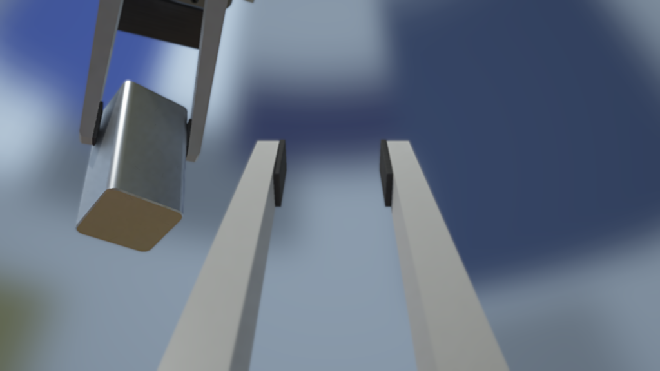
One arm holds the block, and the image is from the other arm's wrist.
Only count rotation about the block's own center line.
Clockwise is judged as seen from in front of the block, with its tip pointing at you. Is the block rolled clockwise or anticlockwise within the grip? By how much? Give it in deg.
clockwise, 21.0°

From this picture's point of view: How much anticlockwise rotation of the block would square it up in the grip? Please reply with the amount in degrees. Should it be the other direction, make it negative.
21.0

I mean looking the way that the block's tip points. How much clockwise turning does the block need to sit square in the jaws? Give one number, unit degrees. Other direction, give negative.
21.0
